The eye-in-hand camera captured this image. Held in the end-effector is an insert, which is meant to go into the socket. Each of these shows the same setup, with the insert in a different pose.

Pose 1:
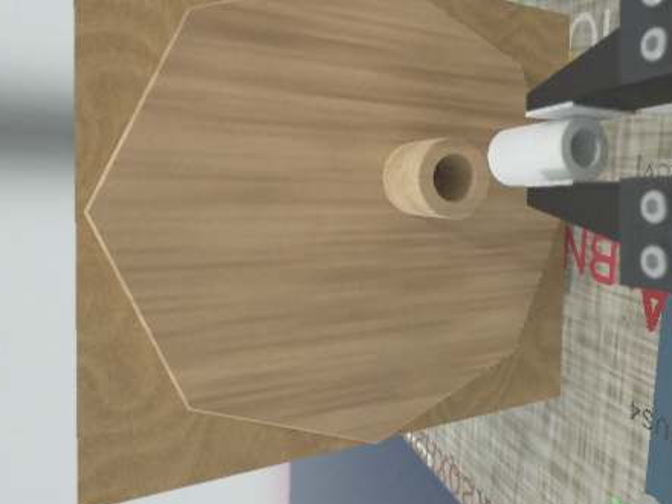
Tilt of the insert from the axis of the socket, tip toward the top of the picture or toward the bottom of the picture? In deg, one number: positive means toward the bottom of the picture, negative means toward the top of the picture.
2

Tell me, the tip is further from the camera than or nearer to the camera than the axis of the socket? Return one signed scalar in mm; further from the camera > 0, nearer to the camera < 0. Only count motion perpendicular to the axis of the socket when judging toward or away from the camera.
1

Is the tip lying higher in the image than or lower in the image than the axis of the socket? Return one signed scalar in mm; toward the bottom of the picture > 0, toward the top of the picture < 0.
-5
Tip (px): [512, 157]
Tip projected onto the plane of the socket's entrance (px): [458, 160]
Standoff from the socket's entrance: 27 mm

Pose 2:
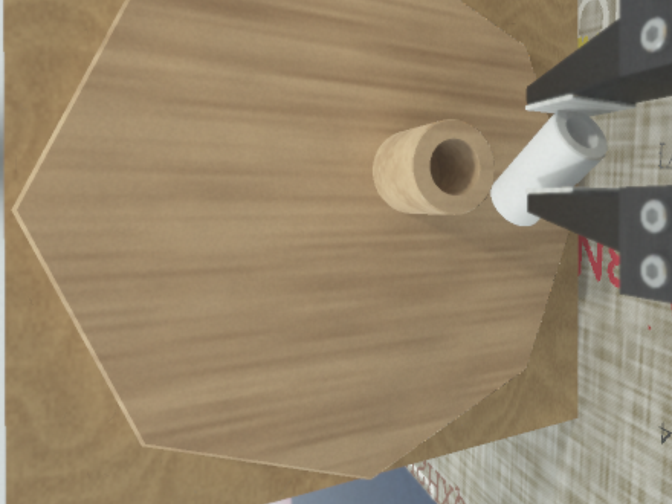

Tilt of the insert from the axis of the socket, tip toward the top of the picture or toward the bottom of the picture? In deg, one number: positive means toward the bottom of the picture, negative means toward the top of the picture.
32

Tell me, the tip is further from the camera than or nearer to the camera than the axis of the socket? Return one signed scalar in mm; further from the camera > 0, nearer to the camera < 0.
10

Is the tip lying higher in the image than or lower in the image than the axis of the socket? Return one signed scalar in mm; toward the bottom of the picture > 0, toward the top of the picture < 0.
9
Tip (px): [516, 201]
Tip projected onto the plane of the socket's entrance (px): [491, 201]
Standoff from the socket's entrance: 11 mm

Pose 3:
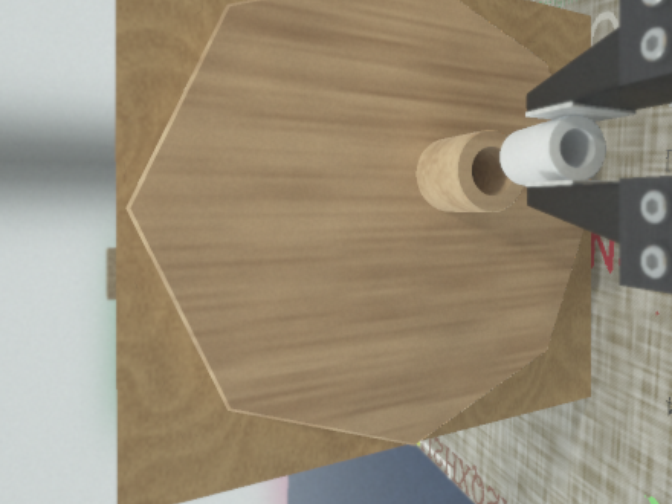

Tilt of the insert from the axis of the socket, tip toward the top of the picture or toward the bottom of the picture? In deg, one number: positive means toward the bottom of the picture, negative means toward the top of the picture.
1

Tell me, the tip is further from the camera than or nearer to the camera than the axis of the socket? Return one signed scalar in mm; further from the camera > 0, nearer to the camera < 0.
-4

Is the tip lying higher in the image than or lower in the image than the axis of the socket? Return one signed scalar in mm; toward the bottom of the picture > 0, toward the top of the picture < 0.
-3
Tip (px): [526, 157]
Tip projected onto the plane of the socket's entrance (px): [480, 163]
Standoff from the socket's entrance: 22 mm

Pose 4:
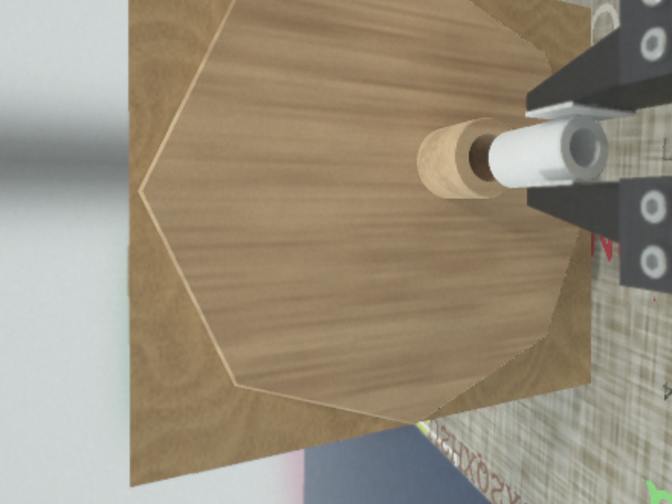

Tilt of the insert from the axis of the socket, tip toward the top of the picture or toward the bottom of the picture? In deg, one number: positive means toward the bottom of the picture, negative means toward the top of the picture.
1

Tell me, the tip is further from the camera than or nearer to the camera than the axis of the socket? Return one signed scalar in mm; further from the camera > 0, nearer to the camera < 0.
-9

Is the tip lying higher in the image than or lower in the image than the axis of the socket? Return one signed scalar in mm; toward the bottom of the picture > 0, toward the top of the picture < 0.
1
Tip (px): [512, 159]
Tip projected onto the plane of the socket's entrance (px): [462, 165]
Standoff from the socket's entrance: 26 mm
